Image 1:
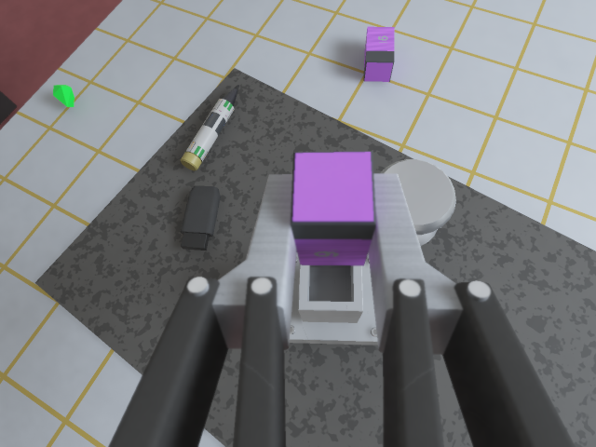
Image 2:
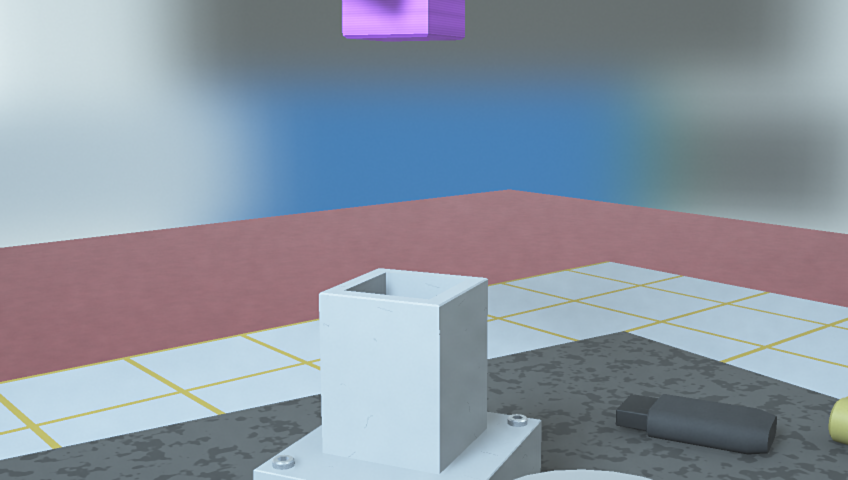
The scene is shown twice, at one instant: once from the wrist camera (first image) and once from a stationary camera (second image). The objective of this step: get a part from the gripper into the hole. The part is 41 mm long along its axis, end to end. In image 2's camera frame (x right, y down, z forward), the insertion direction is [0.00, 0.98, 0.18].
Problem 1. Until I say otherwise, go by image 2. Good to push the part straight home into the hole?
Yes. It's lined up and straight, so guide it straight in.
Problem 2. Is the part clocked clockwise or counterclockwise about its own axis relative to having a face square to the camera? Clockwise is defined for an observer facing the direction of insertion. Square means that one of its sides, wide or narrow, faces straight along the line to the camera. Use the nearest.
Clockwise
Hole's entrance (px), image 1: [330, 278]
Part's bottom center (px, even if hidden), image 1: [331, 236]
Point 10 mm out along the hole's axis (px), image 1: [330, 273]
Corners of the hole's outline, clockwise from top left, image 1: [308, 256], [353, 257], [354, 301], [307, 301]
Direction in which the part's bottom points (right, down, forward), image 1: [0.08, 0.38, 0.92]
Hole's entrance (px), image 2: [406, 285]
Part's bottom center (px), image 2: [405, 39]
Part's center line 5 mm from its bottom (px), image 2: [405, 19]
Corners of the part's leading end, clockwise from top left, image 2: [347, 38], [426, 36], [461, 40], [386, 41]
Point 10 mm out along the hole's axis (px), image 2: [405, 248]
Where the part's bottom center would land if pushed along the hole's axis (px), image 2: [407, 284]
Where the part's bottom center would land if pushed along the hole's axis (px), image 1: [330, 278]
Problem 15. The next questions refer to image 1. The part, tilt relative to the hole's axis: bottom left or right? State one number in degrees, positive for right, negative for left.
0
